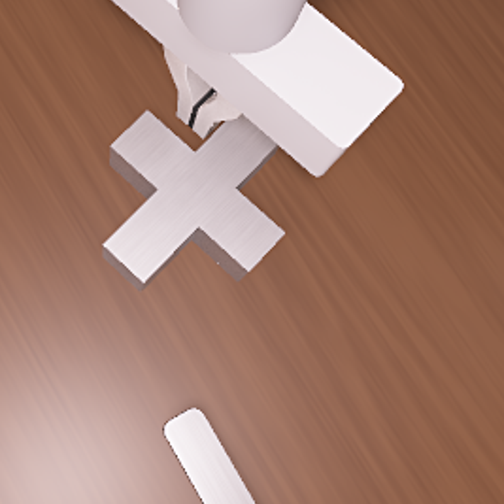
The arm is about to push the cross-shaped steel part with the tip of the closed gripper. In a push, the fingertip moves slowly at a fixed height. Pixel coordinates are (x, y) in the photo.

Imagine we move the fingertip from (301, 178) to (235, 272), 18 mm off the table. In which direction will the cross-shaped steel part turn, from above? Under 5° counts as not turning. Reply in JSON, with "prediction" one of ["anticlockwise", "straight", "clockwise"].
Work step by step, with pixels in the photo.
In the photo, it goes mostly down.
The center of mass is at (193, 197).
The push's line passes right of the center of mass.
Pushing down, right of the center of mass, turns it clockwise.
Answer: {"prediction": "clockwise"}
